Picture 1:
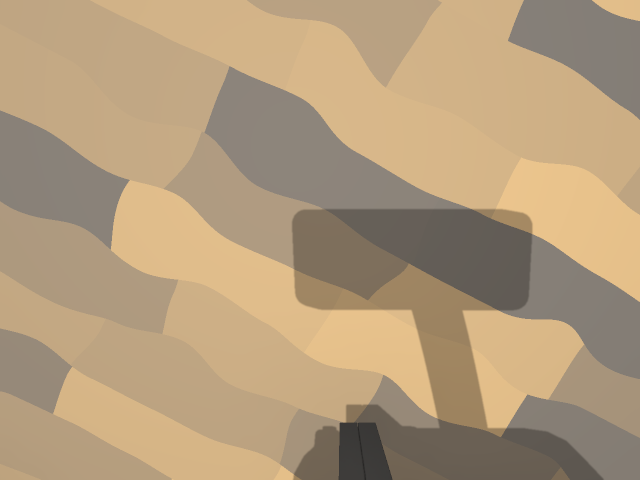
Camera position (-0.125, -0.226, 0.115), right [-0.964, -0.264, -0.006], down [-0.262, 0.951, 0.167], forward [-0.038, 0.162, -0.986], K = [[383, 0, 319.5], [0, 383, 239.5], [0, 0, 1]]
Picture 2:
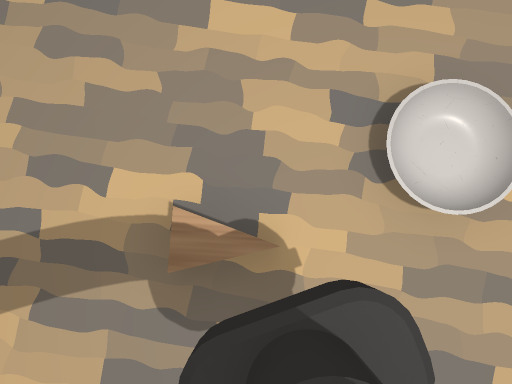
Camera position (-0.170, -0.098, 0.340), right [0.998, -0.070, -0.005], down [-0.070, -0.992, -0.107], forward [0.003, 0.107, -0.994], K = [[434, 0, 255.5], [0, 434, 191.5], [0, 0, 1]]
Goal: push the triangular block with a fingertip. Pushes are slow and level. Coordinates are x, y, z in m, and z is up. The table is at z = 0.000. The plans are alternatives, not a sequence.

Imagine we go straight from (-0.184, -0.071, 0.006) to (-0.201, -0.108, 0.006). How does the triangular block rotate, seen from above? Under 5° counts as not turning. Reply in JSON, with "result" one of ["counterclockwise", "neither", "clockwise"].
{"result": "clockwise"}

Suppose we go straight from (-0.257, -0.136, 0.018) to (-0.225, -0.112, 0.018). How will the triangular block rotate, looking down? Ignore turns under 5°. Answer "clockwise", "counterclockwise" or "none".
none

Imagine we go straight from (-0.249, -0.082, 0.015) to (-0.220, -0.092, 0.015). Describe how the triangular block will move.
It slides along with almost no turn.

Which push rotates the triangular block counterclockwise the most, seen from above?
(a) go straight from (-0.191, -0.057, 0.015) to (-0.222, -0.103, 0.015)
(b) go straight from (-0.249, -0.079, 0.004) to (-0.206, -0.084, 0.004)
(a)

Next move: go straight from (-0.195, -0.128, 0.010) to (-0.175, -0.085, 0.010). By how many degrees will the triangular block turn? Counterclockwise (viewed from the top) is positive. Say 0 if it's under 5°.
40

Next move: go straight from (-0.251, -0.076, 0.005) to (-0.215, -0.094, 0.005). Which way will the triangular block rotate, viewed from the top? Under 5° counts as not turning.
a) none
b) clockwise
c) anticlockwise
a

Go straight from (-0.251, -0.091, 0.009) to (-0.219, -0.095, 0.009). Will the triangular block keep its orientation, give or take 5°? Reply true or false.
true

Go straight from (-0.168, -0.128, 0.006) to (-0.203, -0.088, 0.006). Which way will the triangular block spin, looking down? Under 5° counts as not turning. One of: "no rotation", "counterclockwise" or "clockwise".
counterclockwise

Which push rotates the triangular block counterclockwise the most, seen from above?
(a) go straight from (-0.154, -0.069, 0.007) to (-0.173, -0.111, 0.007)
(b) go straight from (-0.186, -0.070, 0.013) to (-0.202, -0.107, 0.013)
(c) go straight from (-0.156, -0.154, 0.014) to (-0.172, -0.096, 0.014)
(c)

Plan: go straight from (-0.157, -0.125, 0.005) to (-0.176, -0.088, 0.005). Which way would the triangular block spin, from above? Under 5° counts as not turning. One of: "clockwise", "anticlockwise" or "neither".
anticlockwise
